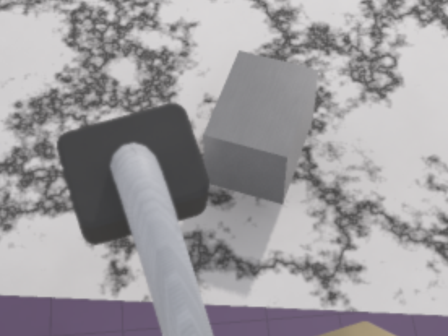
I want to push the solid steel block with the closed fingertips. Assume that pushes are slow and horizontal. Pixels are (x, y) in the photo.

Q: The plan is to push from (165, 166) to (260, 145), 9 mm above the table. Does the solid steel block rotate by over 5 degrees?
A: Yes
